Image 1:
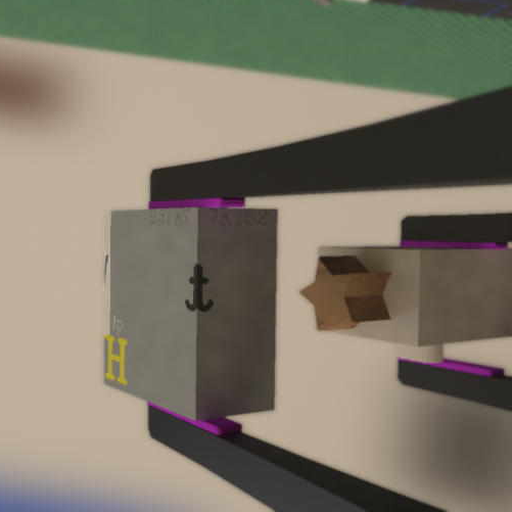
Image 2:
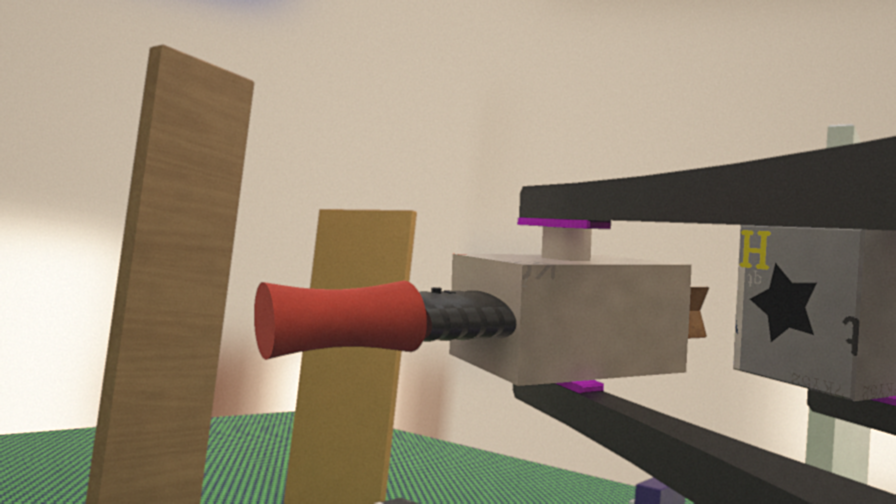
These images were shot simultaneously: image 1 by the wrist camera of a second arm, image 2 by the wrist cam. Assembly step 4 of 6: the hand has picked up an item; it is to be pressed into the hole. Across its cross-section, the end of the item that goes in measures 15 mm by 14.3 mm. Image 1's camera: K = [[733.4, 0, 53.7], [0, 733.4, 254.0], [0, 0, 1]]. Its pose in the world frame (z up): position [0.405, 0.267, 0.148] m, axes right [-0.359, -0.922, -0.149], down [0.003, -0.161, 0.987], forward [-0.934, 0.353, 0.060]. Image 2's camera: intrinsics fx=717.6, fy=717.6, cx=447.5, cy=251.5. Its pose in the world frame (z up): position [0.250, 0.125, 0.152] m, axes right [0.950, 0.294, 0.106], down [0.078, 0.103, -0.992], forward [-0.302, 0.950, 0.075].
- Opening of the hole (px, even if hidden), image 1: (216, 300)
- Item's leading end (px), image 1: (326, 295)
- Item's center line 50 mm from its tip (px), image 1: (486, 286)
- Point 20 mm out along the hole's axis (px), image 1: (301, 296)
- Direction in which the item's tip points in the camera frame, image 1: [-0.89, 0.01, -0.45]
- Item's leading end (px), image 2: (684, 307)
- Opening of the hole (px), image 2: (784, 304)
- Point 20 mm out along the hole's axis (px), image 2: (712, 307)
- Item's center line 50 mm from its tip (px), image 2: (442, 314)
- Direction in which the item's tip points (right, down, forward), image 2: [0.91, 0.01, 0.41]
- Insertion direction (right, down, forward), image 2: [0.90, 0.01, 0.44]
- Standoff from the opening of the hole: 27 mm
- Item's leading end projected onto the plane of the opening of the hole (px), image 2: (783, 303)
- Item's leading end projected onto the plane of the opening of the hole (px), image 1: (215, 300)
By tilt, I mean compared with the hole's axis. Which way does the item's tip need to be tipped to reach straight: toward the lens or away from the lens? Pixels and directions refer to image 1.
Away from the lens, by 1.6°.
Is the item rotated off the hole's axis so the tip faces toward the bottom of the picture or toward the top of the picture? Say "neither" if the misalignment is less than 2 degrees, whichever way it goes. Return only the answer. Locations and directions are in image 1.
neither
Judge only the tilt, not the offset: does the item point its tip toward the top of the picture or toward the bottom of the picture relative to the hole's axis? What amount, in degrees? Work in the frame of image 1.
Down, 0.1 degrees
